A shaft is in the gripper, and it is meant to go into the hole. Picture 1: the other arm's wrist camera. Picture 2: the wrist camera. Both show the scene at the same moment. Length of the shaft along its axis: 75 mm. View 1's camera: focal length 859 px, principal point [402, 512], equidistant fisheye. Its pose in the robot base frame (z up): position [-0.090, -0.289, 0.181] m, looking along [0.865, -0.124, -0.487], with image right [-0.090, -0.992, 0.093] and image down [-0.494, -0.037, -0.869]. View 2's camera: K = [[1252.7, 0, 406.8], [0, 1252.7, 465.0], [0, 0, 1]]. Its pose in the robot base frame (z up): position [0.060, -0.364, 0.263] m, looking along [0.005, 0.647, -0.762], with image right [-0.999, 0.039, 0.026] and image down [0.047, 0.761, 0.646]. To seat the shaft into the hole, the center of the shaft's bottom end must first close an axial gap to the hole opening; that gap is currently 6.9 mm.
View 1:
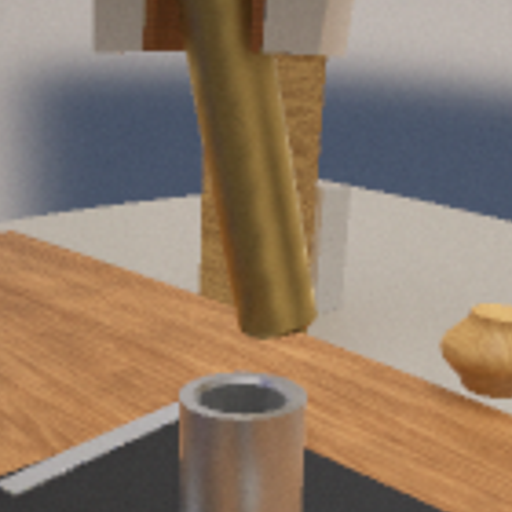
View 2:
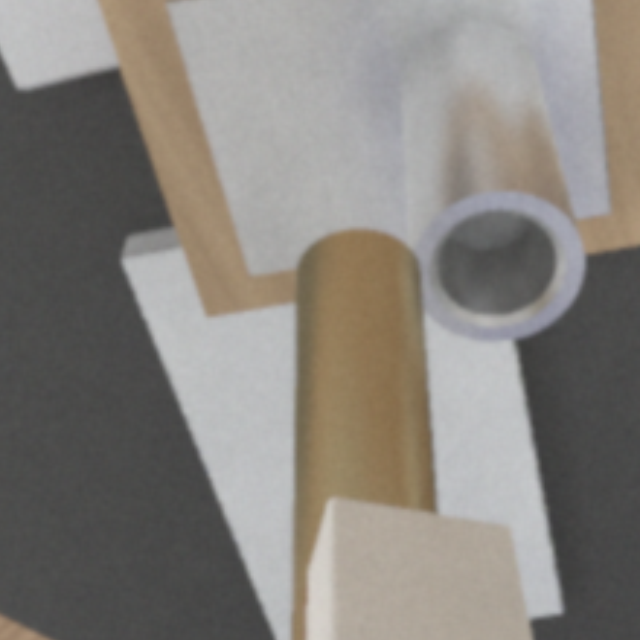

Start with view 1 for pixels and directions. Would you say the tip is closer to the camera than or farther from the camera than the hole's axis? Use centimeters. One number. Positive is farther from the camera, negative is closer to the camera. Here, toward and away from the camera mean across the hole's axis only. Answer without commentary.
1.7
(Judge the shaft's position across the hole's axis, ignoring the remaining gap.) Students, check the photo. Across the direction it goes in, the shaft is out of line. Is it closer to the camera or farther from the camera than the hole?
Farther
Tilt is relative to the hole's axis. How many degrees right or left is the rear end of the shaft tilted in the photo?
13° left.
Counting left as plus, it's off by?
-6 mm
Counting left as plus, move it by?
6 mm
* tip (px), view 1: [279, 327]
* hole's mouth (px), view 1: [242, 394]
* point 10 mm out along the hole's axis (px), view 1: [244, 339]
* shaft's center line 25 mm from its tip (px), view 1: [255, 198]
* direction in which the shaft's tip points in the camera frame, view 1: [0.13, 0.85, 0.51]
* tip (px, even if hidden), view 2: [358, 268]
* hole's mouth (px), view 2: [497, 269]
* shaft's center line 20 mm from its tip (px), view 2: [362, 394]
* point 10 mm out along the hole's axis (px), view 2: [504, 313]
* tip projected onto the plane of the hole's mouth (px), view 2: [358, 239]
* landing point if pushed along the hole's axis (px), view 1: [278, 361]
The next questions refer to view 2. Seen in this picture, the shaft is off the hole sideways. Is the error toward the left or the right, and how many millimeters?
Toward the left, 17 mm
